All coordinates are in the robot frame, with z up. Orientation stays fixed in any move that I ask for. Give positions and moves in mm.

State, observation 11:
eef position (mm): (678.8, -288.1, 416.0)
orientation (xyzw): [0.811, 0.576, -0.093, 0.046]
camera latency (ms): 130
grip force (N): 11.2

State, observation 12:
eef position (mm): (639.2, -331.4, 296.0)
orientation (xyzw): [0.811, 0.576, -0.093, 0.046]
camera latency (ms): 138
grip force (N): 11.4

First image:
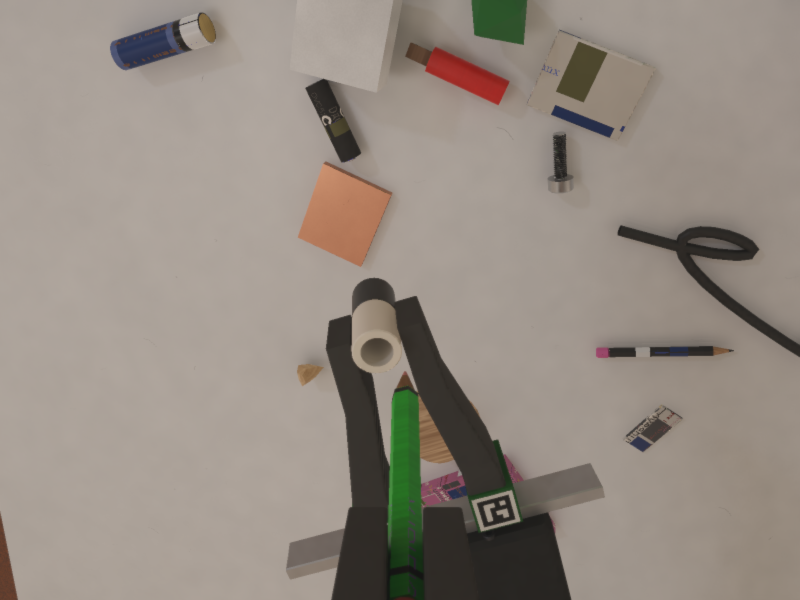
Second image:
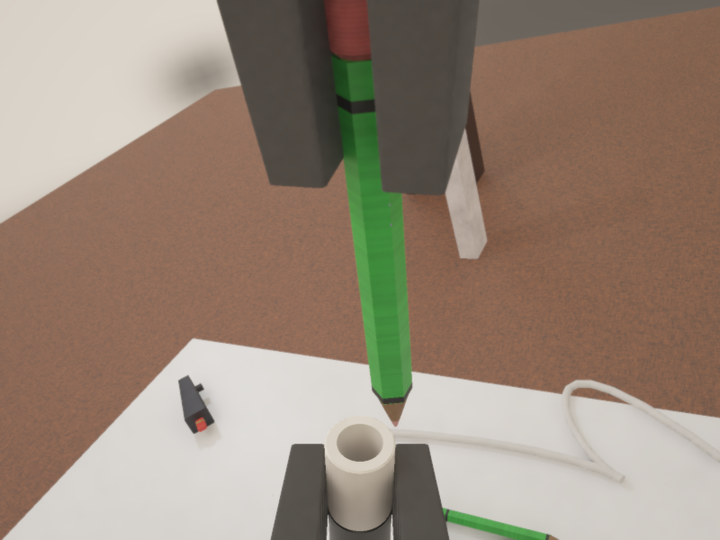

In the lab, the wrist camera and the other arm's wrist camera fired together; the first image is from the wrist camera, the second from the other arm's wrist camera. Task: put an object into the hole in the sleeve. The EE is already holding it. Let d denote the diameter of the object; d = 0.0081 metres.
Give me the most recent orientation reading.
[0.811, 0.576, -0.093, 0.046]
